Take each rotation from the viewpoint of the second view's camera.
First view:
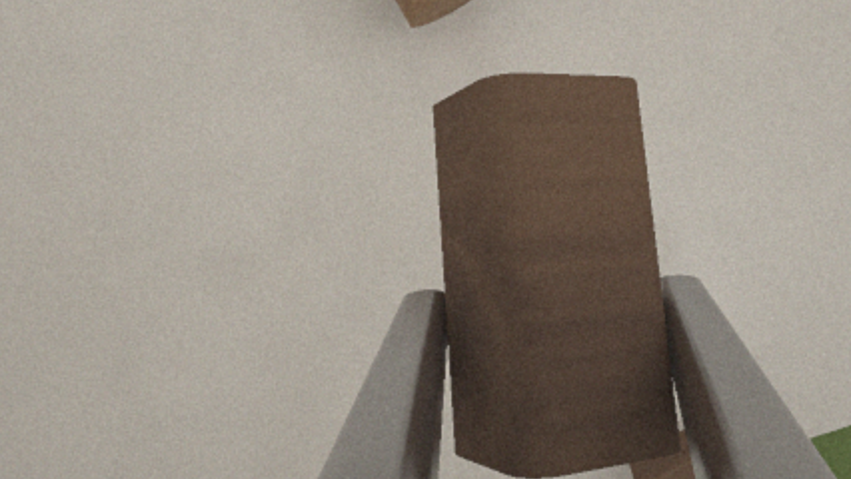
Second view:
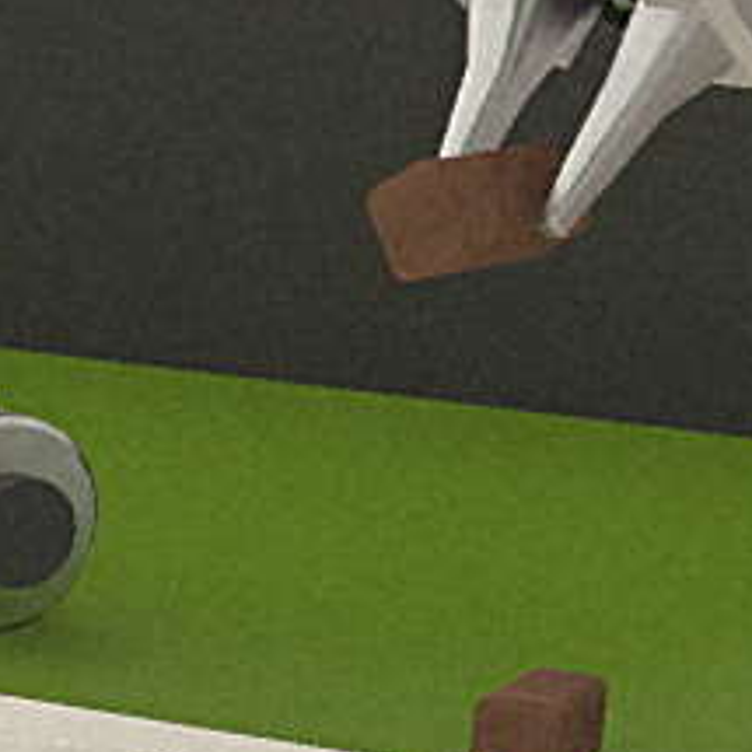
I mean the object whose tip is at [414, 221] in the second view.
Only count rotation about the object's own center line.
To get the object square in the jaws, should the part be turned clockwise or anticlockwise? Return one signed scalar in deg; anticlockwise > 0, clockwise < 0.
-30
